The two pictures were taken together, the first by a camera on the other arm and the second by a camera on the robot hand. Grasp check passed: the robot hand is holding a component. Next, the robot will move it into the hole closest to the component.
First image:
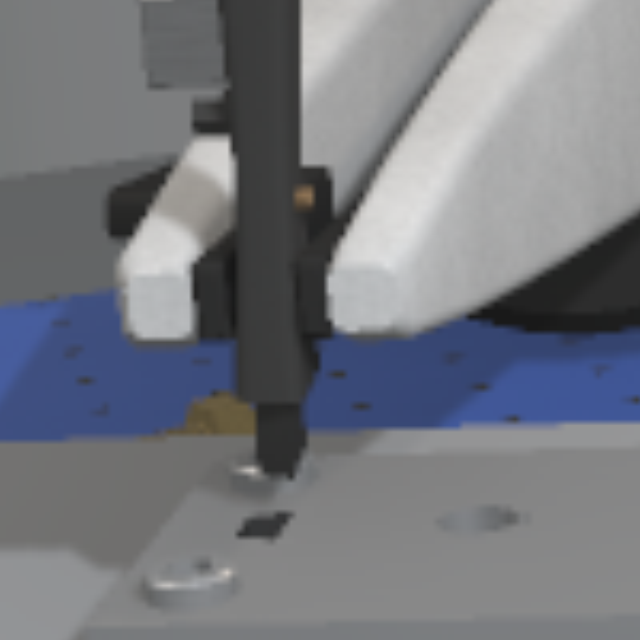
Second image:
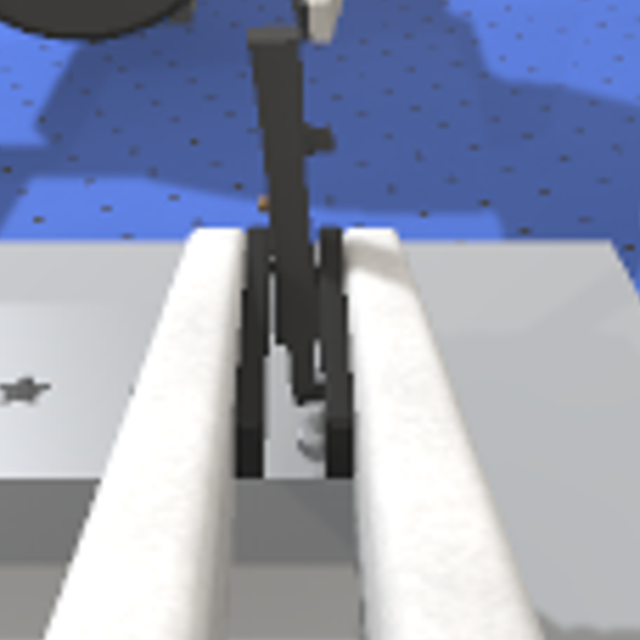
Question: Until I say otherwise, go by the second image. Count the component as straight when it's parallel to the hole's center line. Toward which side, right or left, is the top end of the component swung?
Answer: left
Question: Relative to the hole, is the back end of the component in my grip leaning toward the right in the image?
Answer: No
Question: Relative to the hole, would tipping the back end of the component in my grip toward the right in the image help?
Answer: Yes
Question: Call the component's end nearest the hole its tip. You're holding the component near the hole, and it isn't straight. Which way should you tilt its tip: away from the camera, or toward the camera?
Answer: away
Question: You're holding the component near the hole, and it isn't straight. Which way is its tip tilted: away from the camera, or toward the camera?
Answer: toward
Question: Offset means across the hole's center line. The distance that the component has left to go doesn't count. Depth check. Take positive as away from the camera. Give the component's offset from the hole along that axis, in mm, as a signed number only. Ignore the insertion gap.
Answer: -3.8
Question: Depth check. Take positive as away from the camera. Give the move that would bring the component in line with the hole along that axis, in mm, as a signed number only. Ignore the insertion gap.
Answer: +3.8
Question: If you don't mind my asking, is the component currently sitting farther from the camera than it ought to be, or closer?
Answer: closer
